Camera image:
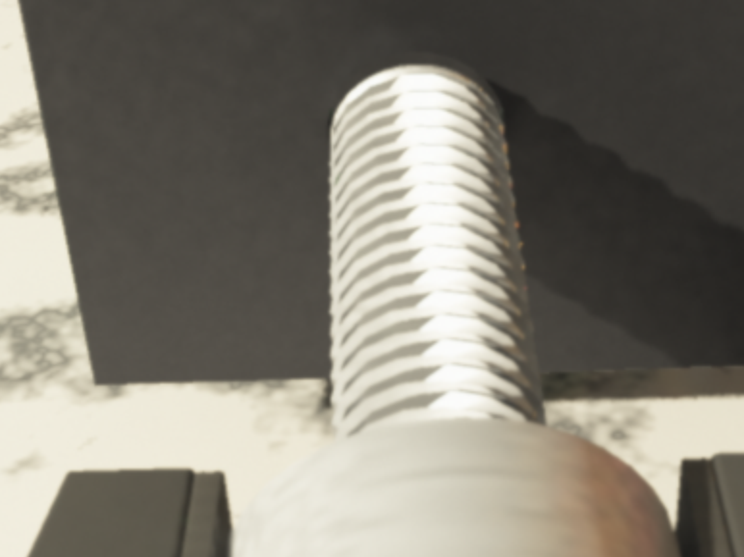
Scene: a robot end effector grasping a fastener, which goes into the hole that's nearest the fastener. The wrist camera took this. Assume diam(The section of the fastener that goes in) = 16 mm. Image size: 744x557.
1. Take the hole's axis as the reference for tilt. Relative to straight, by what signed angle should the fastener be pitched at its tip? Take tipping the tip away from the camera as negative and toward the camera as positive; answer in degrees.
-7°
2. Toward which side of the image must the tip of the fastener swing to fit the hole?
Right
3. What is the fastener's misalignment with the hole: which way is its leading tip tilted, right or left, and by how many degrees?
Left, 2 degrees
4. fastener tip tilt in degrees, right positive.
-2
